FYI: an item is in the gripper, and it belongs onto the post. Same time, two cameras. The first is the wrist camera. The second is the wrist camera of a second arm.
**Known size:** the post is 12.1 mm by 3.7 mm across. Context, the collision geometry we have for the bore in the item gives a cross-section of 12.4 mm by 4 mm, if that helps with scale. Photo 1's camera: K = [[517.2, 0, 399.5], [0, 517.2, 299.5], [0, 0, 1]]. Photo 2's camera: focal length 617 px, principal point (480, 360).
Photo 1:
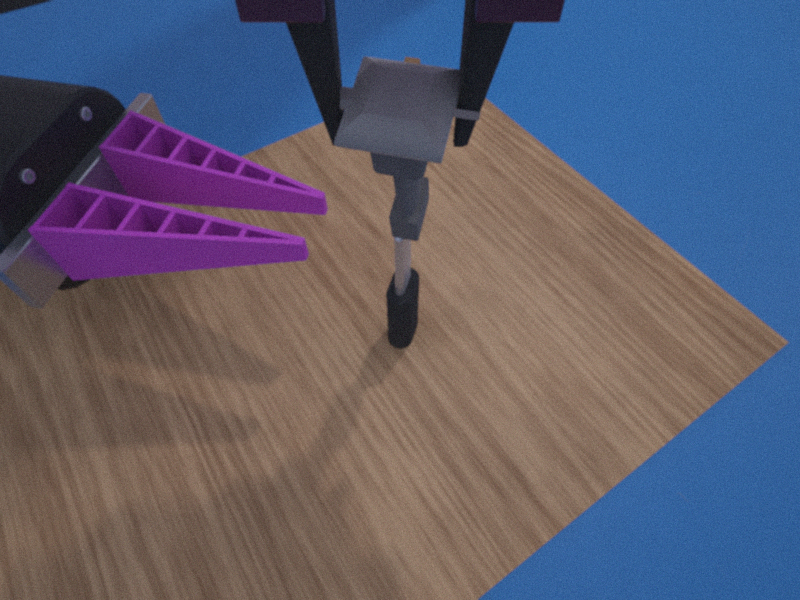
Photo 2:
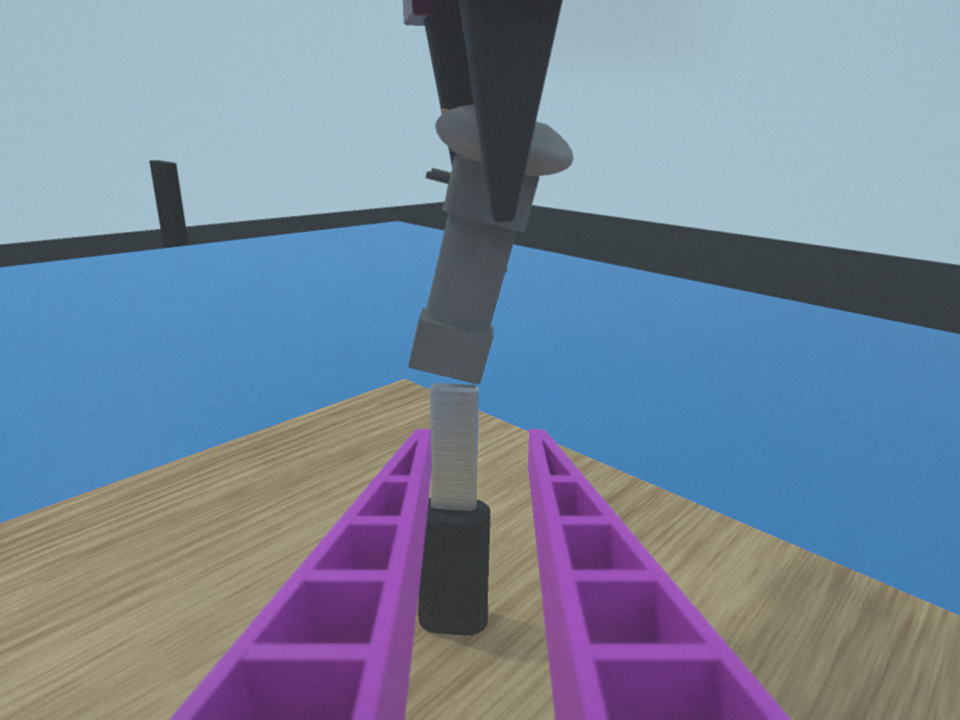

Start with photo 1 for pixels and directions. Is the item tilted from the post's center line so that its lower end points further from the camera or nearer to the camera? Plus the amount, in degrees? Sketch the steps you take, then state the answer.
Lower end at (410, 217)
50 mm back along its center line: (401, 121)
If it were straight, that would be at (413, 90)
The difference has a component of 26.1 px nearer to the camera
At about 2.36 px/mm, that's 26.1 / 2.36 = 11.1 mm
Its tail end leans asin(11.1 / 50) = 13° that way, so its lower end points further from the camera
Answer: further, 13°
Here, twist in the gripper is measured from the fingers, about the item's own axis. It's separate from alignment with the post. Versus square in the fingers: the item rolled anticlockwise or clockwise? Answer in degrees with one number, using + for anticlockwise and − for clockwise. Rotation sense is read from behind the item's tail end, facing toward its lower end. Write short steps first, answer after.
Across its lower end, its midline runs from (397, 214) to (424, 219)
Square in the fingers, that would run from (397, 217) to (424, 216)
So it's rolled about 14° clockwise
Answer: -14
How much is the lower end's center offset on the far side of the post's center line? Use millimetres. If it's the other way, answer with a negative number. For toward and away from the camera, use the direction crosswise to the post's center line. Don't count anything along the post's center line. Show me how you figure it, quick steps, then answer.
Photo 1: lower end at (410, 217), post at (402, 227)
Photo 2: lower end at (445, 369), post at (454, 385)
Let g be the gap along the axis, d the offset away from photo 1's camera, and s the offset to the right in photo 1
s ≈ 2.8 mm
In photo 1 it looks 3.5 mm out along the axis: 0.66 g + 0.75 d - 0.01 s = 3.5
In photo 2 it looks 4.0 mm out along the axis: 0.92 g - 0.07 d + 0.4 s = 4.0
Solving: g = 3.3 mm, d = 1.8 mm
Answer: 1.8
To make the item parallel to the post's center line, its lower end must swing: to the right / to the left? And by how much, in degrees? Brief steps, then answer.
Lower end at (410, 217)
50 mm back along its center line: (401, 121)
If it were straight, that would be at (413, 90)
The difference has a component of 11.1 px to the left
At about 3.76 px/mm, that's 11.1 / 3.76 = 3.0 mm
Its tail end leans asin(3.0 / 50) = 3° that way, so its lower end points to the right
Answer: left, 3°
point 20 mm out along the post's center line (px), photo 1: (402, 185)
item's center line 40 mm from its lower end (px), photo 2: (486, 208)
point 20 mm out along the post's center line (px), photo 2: (454, 306)
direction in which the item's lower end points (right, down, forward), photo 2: [-0.25, 0.90, 0.36]
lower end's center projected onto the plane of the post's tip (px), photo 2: (445, 381)
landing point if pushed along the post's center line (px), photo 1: (410, 223)
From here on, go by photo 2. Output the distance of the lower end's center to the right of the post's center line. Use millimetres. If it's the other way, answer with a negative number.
-2.3
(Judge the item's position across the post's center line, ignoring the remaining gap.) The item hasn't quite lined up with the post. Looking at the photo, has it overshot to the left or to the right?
It has overshot to the left.
